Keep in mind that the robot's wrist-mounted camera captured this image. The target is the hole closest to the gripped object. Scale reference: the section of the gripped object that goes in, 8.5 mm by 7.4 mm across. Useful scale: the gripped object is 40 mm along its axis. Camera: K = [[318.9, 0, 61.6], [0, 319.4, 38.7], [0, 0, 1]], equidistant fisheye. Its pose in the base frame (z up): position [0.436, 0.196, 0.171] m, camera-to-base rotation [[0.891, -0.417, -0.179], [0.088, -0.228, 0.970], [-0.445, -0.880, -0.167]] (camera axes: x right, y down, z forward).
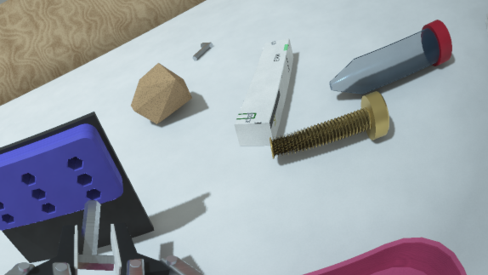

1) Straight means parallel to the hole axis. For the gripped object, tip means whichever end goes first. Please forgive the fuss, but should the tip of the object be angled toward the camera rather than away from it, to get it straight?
No
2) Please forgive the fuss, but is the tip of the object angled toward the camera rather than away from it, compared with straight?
Yes
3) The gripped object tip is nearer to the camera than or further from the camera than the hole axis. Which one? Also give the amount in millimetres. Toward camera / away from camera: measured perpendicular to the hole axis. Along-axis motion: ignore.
nearer, 1 mm
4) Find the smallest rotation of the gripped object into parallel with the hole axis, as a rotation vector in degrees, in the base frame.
[-10, 0, 8]
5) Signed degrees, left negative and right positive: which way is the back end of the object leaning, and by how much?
-3°
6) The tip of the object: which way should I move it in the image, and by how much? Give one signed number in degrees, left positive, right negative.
3°
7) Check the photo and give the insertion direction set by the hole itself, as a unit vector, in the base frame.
[0.00, 1.00, 0.00]
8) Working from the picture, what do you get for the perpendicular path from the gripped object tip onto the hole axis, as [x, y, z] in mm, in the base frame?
[-0.1, 0.0, -1.2]
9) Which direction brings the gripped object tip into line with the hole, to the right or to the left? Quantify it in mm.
0 mm
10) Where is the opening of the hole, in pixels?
[93, 194]
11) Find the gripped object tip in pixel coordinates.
[92, 203]
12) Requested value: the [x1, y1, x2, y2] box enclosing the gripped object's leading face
[86, 200, 99, 206]
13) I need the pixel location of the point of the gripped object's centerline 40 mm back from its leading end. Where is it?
[86, 269]
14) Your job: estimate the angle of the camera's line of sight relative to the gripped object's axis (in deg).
55°
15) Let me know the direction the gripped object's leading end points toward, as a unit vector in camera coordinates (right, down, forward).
[0.14, -0.43, 0.89]
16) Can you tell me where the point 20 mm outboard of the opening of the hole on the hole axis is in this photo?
[93, 219]
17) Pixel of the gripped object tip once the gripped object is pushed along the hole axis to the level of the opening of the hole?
[92, 193]
